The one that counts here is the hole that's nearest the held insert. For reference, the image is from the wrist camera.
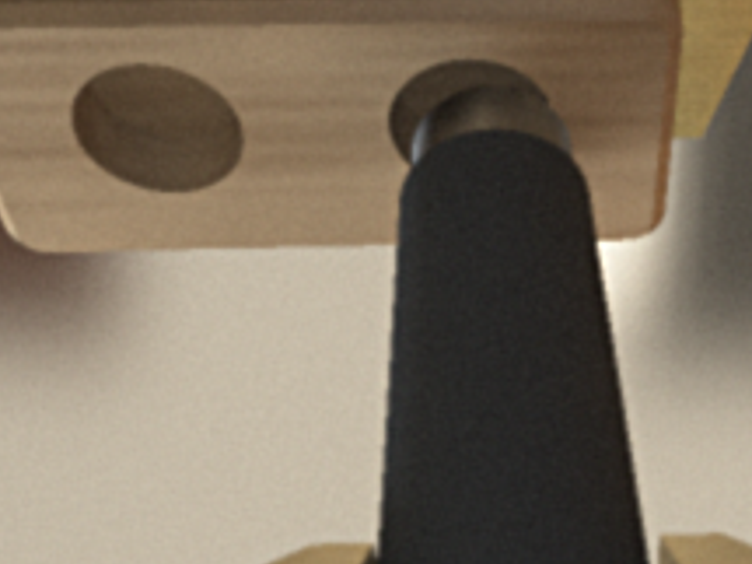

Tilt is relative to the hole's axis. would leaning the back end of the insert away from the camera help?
yes
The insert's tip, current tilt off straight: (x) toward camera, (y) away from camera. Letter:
y
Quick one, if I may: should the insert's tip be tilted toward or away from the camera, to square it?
Toward
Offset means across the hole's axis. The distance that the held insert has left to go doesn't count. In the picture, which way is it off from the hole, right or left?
right
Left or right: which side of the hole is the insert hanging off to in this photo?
right
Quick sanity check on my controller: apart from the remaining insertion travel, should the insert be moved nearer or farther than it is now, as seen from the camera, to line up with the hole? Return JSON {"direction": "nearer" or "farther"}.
{"direction": "nearer"}
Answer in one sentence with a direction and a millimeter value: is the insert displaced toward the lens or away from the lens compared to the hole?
It is displaced 1.2 mm away from the lens.
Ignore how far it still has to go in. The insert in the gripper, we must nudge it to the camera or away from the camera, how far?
To the camera, 1.2 mm.
